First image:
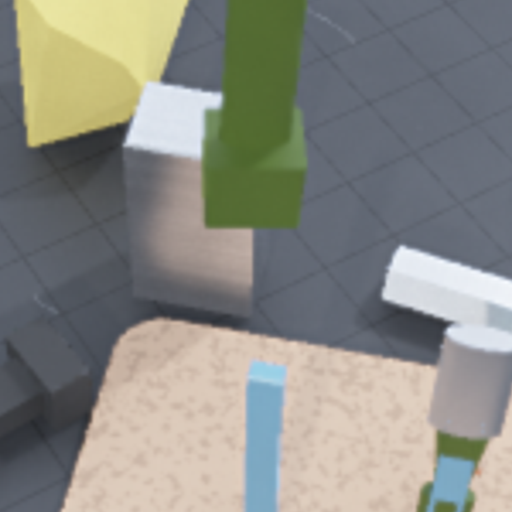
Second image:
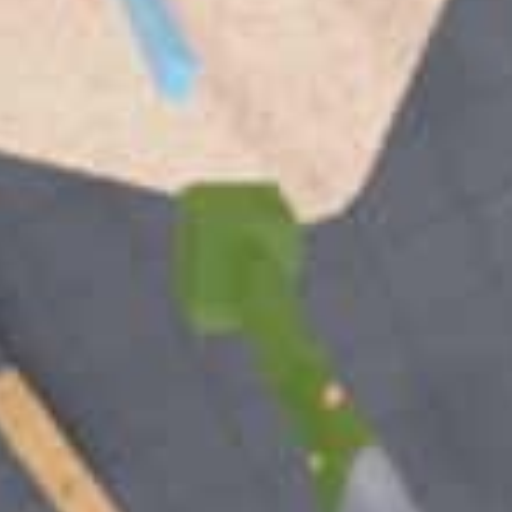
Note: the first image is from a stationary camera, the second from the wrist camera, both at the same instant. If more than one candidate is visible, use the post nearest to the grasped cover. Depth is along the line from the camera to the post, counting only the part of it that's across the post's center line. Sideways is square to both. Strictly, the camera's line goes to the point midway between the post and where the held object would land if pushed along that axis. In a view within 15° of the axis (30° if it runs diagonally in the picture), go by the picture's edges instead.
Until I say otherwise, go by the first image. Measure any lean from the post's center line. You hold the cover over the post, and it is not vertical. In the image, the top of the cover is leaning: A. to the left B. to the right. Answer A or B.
B

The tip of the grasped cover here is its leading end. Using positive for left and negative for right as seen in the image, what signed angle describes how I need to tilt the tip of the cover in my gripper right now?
-3°

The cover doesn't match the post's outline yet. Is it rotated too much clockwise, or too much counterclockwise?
It's rotated too much counterclockwise.

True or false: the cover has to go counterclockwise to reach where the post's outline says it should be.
False.

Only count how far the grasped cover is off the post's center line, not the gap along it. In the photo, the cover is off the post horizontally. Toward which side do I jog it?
The right side
